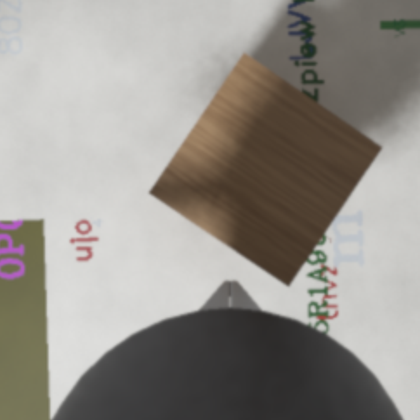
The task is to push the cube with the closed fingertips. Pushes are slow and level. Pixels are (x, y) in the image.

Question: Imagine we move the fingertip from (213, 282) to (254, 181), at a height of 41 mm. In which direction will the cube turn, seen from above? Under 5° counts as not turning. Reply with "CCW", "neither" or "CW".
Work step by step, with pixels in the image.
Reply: In the image, it goes mostly up.
The center of mass is at (260, 160). Projected to the push's height, it's at (262, 164).
The push's line passes through the center of mass.
Pushing up, through the center of mass, slides it with almost no turn.
Answer: neither
